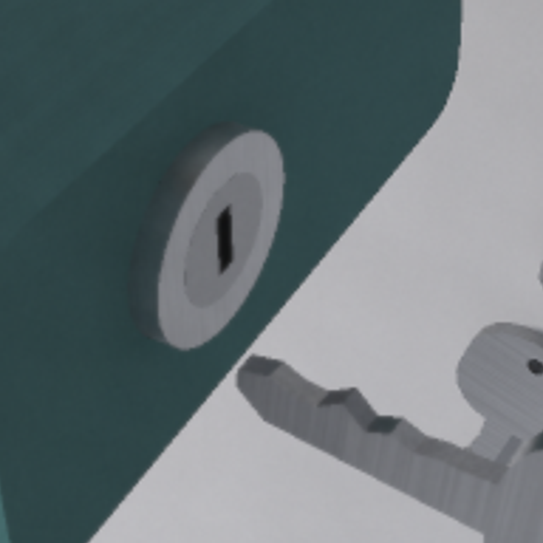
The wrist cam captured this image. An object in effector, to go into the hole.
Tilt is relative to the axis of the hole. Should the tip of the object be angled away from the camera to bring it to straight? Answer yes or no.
yes

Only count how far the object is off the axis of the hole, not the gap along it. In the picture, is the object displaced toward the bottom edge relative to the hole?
Yes

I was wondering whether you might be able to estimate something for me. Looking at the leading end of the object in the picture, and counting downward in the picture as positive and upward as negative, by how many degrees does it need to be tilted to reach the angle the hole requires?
+7°

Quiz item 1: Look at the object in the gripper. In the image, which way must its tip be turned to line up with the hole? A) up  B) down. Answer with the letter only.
B

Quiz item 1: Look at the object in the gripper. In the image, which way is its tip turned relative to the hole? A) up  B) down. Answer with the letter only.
A

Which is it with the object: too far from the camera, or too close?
Too close to the camera, 7.4 mm.

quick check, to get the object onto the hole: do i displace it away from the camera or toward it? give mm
away from the camera, 7.4 mm
